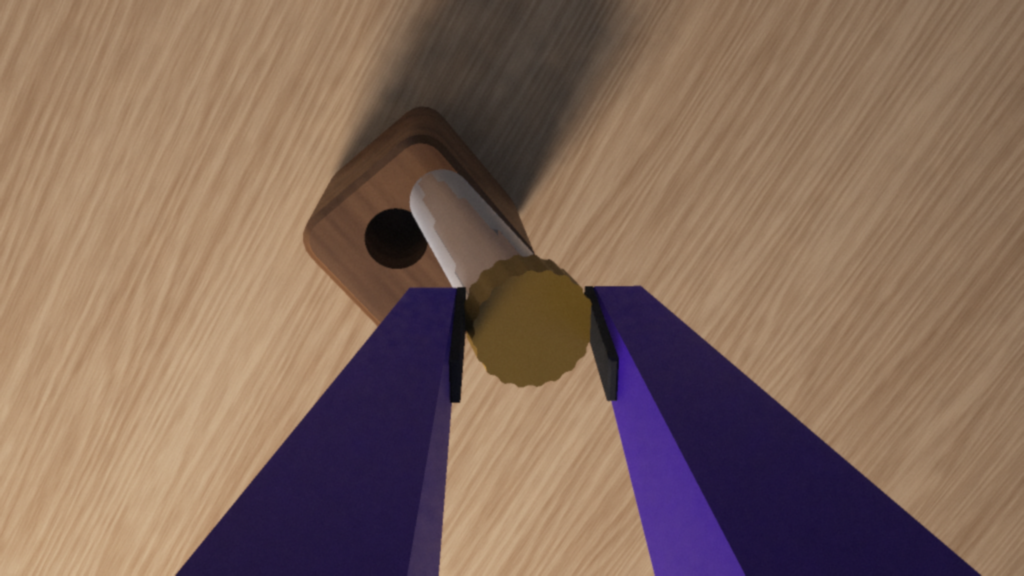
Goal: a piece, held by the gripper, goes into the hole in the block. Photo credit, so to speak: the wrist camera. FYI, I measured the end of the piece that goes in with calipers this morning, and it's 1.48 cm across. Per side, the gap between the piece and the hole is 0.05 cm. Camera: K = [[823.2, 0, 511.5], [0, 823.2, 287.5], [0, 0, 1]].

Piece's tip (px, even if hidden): (440, 199)
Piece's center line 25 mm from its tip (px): (460, 228)
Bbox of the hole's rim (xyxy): [364, 208, 428, 269]
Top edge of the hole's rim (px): (394, 208)
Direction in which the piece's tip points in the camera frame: [-0.25, -0.33, 0.91]
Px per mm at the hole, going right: 4.0
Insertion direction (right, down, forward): [-0.09, -0.33, 0.94]
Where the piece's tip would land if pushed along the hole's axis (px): (440, 190)
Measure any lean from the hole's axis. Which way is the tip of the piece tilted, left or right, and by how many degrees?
Left, 9 degrees
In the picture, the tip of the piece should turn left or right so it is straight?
right
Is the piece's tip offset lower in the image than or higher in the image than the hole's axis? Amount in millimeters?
12.1 mm higher
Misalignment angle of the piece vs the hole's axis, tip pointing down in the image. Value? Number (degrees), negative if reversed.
-1
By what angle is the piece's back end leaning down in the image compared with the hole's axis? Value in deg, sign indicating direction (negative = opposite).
1
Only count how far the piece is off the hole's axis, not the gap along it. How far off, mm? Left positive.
-11.2 mm
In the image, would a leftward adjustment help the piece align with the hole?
Yes
